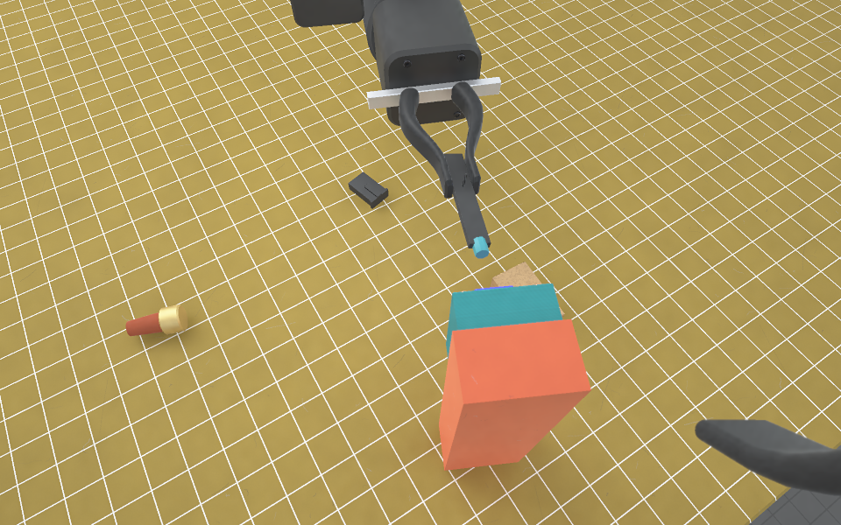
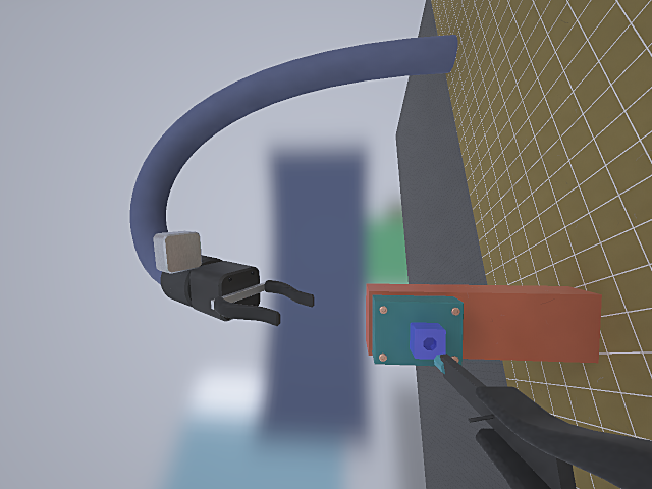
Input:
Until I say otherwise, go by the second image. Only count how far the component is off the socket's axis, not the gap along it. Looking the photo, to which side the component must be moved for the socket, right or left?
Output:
Right

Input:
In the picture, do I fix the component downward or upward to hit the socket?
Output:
Fix it downward in the picture.

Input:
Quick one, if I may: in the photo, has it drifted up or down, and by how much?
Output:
Up, 0.8 mm

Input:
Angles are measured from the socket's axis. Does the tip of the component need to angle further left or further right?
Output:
Further right

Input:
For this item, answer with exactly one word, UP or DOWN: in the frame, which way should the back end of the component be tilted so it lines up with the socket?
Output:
DOWN
